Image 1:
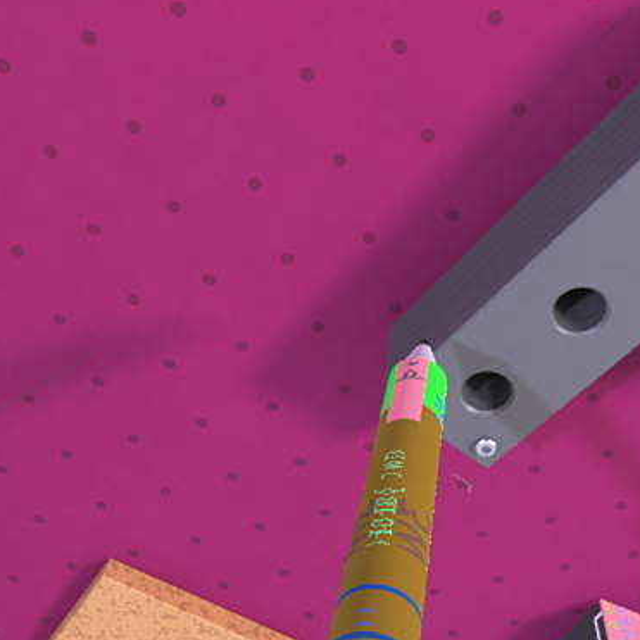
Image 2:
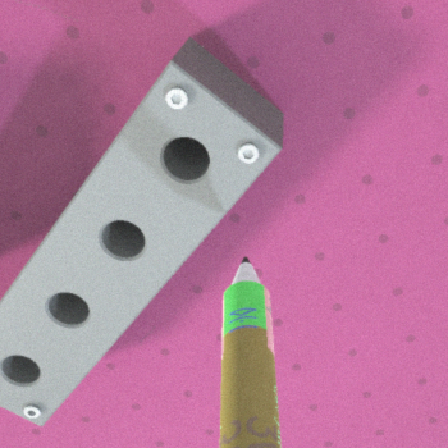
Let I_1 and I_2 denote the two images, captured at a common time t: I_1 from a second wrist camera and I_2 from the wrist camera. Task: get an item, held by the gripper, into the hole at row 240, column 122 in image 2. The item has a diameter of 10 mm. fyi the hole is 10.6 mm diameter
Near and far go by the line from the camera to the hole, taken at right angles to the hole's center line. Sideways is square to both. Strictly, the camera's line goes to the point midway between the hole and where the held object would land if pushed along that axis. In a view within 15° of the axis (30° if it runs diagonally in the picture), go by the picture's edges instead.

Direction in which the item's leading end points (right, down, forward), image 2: [-0.09, -0.61, 0.79]
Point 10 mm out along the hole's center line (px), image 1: (588, 341)
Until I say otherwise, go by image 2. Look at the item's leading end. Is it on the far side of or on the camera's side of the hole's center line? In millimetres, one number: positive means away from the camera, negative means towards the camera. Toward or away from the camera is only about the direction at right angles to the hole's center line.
-11.6
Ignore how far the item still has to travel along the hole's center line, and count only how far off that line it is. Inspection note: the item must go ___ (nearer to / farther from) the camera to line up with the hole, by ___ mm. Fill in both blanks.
Farther from, 11.6 mm
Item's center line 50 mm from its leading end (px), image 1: (392, 529)
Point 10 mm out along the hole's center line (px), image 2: (112, 261)
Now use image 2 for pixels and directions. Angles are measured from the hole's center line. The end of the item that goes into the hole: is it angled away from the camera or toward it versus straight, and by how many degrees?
Toward the camera, 4.6°
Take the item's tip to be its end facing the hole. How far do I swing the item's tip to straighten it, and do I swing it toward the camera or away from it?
4.6°, away from the camera
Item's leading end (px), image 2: (245, 258)
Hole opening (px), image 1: (580, 312)
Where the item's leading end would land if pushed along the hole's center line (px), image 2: (248, 237)
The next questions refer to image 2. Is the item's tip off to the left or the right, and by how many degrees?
The left, 6.4°
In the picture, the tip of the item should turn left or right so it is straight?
right
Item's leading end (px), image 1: (424, 341)
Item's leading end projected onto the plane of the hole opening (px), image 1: (425, 312)
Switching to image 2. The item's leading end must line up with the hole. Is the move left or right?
Left
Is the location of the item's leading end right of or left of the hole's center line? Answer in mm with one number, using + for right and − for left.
28.8
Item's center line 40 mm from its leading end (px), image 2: (249, 392)
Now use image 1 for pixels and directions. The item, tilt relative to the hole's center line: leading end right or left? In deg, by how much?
Right, 3.2°
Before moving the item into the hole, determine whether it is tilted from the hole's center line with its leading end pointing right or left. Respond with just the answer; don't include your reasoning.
Right
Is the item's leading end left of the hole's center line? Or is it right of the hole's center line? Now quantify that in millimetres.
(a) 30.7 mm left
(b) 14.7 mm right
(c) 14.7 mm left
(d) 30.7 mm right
a
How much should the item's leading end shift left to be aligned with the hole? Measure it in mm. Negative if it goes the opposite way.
-30.7
